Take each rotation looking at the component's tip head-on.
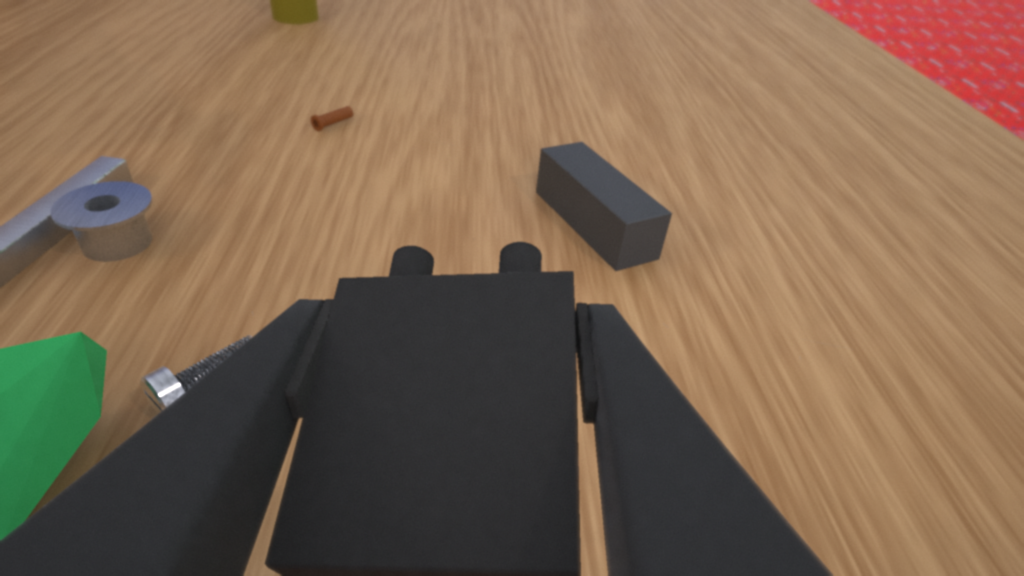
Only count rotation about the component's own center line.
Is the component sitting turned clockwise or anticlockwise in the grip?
clockwise
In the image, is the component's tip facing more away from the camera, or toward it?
away
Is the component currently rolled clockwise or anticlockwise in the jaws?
clockwise
